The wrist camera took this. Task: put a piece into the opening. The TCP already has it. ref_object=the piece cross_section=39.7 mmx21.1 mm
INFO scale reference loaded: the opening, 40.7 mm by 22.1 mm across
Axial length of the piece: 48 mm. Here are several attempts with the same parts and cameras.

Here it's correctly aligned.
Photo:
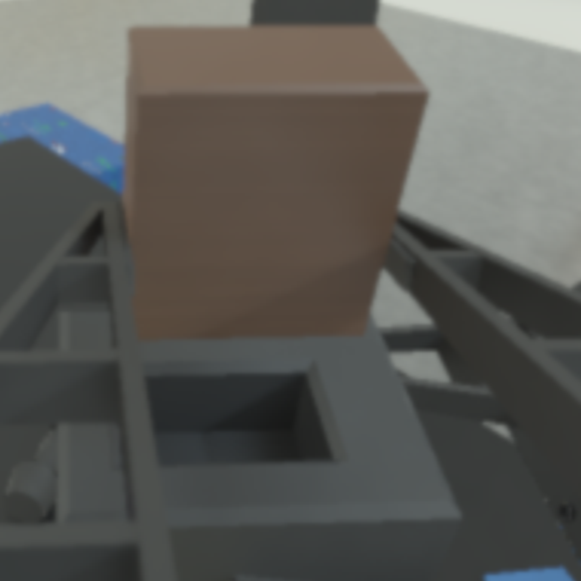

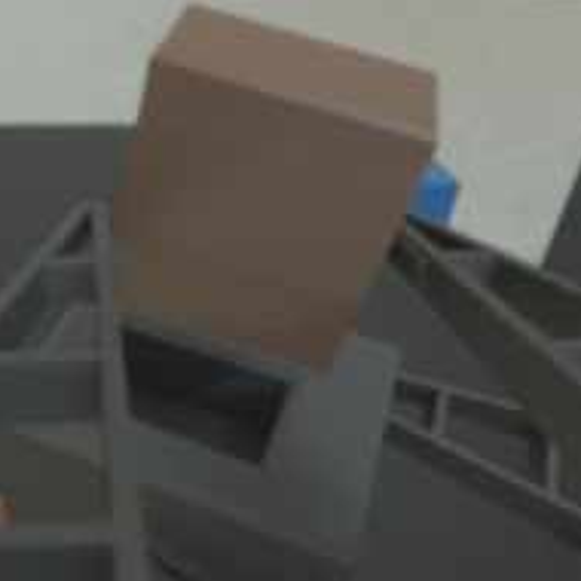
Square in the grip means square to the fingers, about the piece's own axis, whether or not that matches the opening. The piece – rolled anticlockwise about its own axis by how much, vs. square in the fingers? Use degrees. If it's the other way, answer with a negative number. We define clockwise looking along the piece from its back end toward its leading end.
-21.3
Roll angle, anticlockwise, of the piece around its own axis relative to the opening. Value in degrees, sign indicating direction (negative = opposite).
6.1
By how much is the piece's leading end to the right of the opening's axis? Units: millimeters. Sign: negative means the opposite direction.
5.9
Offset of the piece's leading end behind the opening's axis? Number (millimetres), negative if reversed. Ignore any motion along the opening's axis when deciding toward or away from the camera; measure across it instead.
-5.8
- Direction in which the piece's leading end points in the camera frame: [-0.16, 0.79, 0.59]

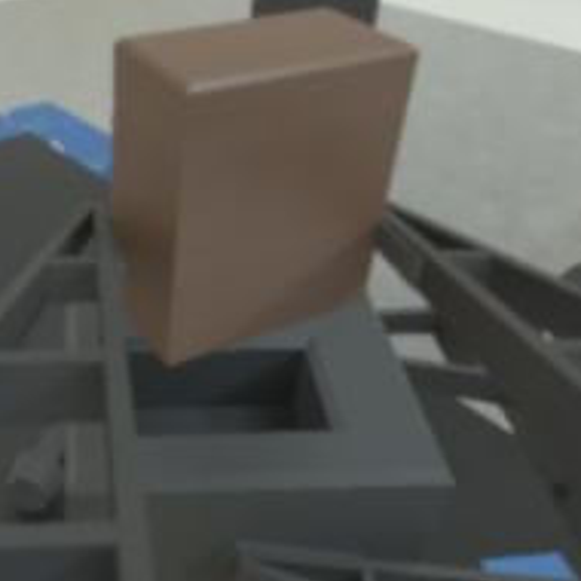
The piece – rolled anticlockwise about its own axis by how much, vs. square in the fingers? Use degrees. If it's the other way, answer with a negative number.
23.6
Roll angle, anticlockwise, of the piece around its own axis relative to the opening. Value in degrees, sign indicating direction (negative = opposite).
23.6
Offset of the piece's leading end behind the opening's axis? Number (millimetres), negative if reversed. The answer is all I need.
-8.1
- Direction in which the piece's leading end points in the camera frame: [-0.02, 0.87, 0.50]

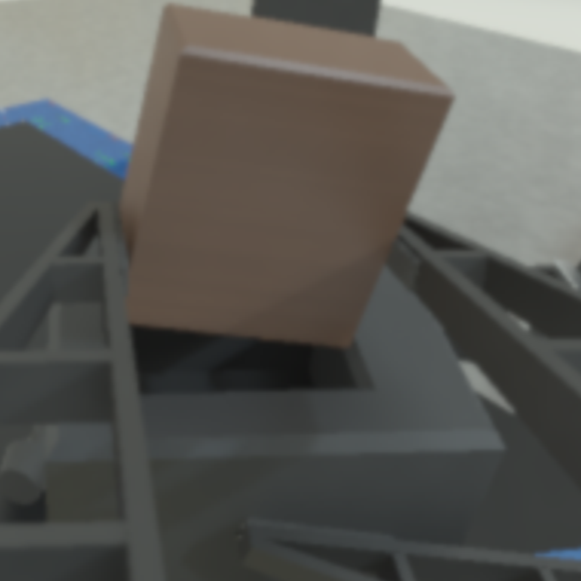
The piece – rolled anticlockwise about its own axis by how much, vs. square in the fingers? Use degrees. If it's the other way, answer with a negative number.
0.4
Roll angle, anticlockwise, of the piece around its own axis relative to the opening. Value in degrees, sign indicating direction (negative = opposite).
0.0
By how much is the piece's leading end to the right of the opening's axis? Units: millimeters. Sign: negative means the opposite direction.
-1.9
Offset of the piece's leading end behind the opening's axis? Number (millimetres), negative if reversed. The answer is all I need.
2.3
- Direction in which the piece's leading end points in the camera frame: [-0.18, 0.86, 0.48]

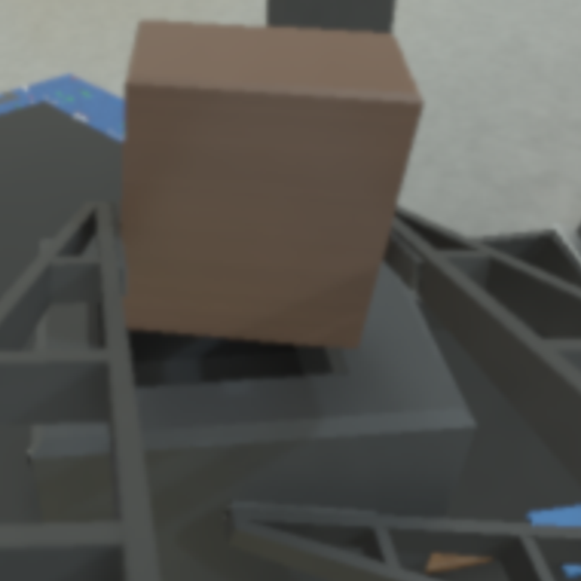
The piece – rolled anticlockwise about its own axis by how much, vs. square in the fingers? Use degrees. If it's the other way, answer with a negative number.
-9.1
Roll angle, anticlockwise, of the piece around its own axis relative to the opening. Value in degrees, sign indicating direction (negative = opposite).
-9.1
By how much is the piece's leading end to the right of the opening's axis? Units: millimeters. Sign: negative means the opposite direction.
4.6
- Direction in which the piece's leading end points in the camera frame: [-0.02, 0.82, 0.57]

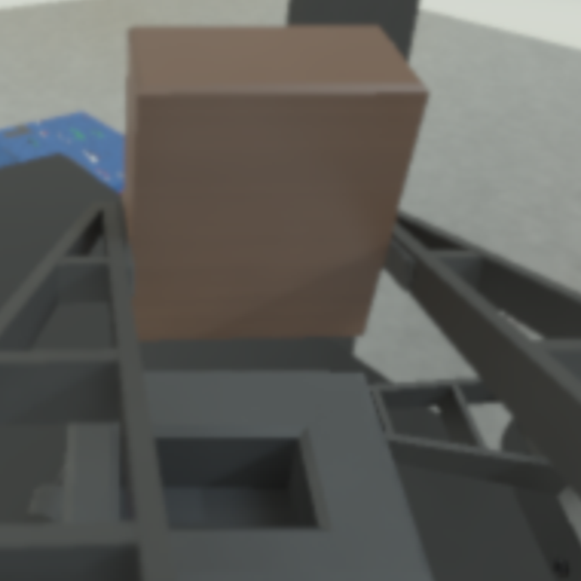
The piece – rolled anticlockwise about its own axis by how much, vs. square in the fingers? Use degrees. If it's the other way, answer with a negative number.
0.0
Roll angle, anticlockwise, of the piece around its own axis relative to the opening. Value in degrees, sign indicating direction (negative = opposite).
2.7
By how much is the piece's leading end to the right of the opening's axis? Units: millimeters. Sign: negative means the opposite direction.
-0.2
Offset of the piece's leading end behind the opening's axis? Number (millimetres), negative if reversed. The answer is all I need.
-0.1
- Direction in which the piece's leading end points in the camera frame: [-0.02, 0.82, 0.57]

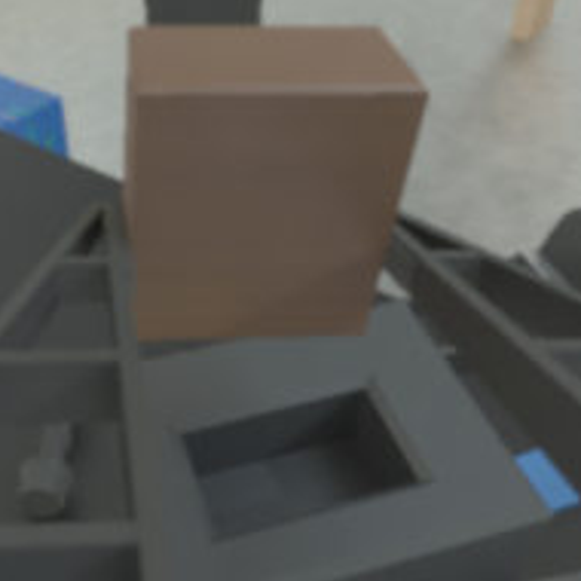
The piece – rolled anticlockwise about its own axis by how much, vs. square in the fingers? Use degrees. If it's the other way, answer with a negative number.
0.0
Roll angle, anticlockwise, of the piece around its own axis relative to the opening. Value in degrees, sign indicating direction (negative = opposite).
-11.1
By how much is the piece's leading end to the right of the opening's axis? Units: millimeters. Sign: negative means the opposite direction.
-14.1
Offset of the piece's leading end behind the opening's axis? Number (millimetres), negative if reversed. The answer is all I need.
6.9
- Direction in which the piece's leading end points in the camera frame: [-0.02, 0.82, 0.57]

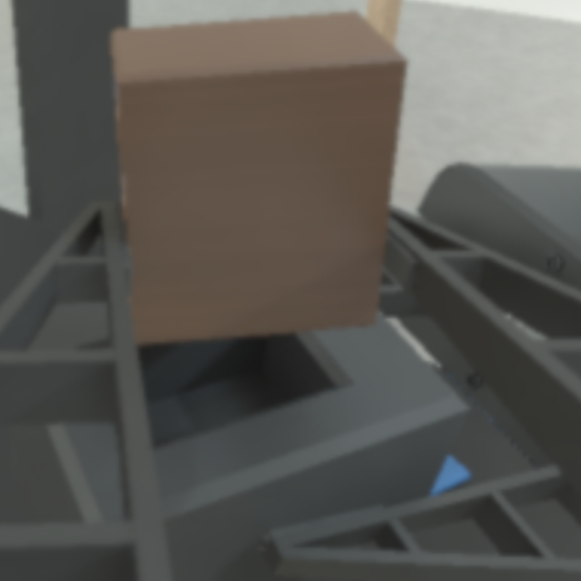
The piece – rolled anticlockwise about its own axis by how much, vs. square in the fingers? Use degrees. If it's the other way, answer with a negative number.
-0.2
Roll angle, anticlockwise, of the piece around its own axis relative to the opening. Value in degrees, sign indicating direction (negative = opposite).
-19.3
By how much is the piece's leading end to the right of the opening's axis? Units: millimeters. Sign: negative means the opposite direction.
3.7
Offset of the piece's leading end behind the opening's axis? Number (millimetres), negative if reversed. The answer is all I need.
3.1
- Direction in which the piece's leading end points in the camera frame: [0.07, 0.87, 0.49]
